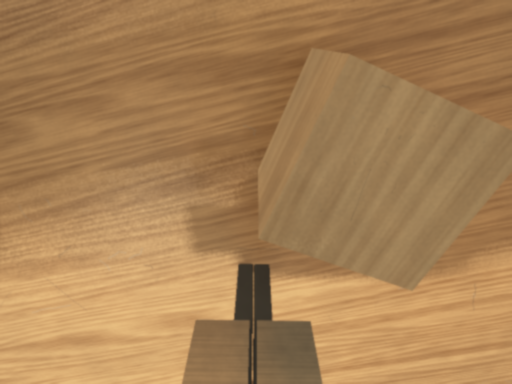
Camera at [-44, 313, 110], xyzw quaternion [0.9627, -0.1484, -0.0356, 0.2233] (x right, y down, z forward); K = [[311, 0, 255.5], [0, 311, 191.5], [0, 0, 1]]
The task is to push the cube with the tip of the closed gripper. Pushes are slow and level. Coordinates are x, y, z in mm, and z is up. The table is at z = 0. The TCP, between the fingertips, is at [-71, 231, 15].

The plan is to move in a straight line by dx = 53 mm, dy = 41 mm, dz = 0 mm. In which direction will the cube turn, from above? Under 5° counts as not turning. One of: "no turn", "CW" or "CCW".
CCW

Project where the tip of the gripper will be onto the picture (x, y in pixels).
[372, 148]
